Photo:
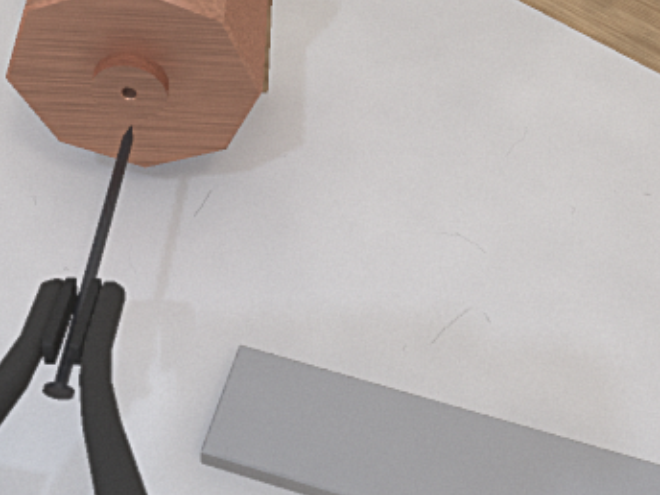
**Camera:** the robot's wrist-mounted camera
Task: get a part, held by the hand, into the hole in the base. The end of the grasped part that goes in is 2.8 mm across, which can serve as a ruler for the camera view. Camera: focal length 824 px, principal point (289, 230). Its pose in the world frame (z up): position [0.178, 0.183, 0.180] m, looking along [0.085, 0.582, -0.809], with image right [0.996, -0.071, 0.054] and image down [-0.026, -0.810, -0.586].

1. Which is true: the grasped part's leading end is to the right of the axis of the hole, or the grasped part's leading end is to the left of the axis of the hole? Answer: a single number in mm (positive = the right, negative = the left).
1.9

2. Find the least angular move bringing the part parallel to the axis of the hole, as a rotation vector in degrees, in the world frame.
[0, 0, 4]

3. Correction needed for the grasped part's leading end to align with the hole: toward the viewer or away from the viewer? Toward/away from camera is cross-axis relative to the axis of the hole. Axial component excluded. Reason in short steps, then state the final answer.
Tip at (131, 126), hole at (129, 93)
Gap along the axis ≈ 2.3 mm
Pushed straight in, it lands at (132, 119)
Its miss has a component of 24.4 px away from the viewer
Scale that way ≈ 2.83 px/mm
Offset = 24.4 / 2.83 = 8.6 mm
=> Toward

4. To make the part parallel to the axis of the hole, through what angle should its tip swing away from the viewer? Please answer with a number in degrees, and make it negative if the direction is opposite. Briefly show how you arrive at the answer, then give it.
If it were straight, the part would be seen about 48° from end-on
It's seen about 49° from end-on
Its rear end leans 49 - 48 = 1° away from the viewer, so its tip points toward the viewer
=> 1

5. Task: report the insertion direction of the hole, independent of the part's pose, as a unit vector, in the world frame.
[0.09, 1.00, 0.00]

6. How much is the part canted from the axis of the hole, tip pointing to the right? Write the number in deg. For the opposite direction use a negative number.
4

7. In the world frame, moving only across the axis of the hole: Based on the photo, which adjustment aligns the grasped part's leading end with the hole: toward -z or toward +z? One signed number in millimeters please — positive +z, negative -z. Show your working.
Move to the right ≈ -1.9 mm, along [0.97, -0.09, -0.22]
Move away from the viewer ≈ -8.6 mm, along [-0.22, 0.02, -0.97]
z: -1.9 × -0.22 + -8.6 × -0.97 = 8.8 mm
=> 8.8

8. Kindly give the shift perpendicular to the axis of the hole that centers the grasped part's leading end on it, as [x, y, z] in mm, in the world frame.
[0.1, 0.0, 8.8]

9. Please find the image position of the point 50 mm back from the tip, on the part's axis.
(83, 300)

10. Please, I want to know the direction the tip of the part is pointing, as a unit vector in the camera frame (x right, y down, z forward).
[0.09, -0.81, 0.58]

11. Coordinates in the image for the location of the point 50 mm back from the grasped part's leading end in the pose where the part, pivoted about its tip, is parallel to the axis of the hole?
(99, 301)
